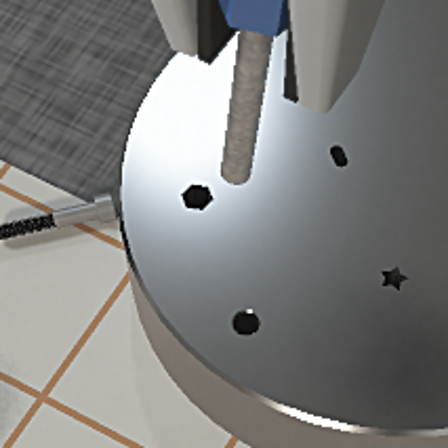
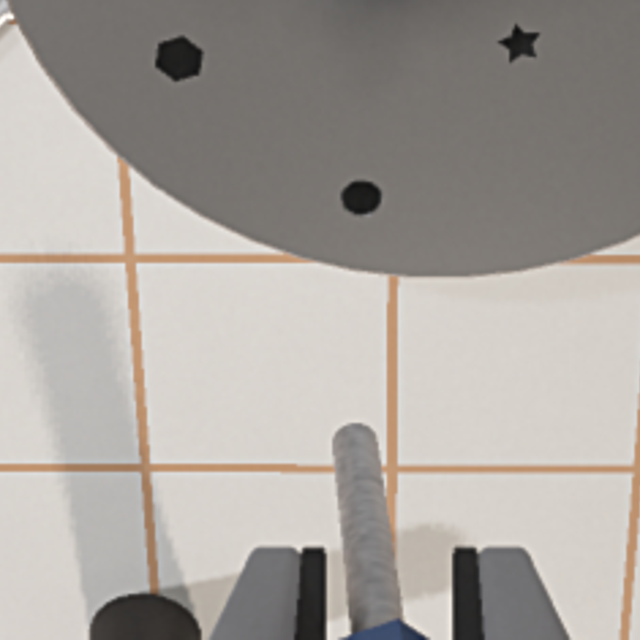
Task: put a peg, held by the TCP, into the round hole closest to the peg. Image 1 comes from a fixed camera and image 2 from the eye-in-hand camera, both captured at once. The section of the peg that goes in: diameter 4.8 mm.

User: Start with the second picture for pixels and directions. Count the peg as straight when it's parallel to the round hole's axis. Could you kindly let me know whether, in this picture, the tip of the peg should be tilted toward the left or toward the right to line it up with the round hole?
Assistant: The tip should be tilted toward the right.

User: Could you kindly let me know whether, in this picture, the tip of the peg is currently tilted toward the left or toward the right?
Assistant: The tip is tilted toward the left.

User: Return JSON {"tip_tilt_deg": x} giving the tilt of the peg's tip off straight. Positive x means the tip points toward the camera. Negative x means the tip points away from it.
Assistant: {"tip_tilt_deg": -5}

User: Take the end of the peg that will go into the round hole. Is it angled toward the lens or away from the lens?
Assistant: Away from the lens

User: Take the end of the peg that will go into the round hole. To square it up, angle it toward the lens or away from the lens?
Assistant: Toward the lens

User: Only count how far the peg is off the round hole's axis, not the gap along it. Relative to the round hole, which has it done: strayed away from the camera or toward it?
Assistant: away

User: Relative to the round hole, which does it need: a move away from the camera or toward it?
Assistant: toward
